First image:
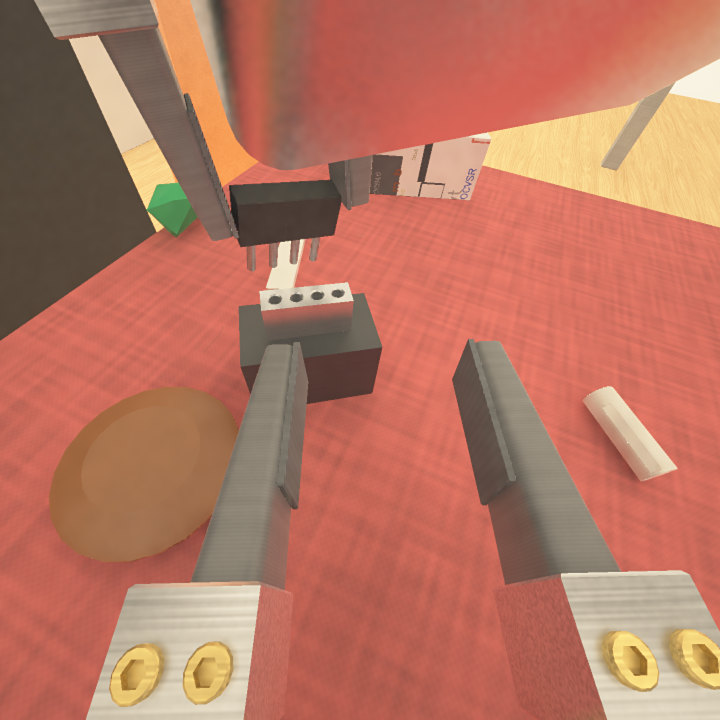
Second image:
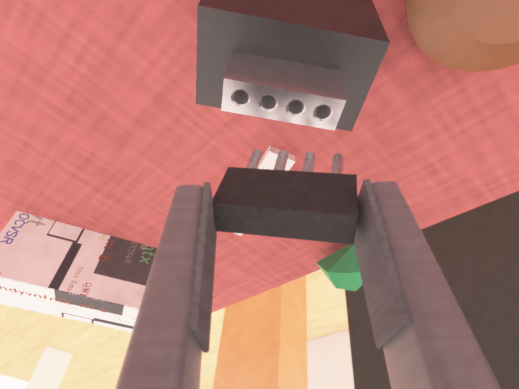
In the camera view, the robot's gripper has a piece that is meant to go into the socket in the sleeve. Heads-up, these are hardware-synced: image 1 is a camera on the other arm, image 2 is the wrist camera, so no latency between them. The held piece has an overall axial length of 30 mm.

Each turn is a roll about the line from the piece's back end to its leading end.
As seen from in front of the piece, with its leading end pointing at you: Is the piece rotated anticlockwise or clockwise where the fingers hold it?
Clockwise
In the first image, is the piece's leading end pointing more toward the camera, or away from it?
Away
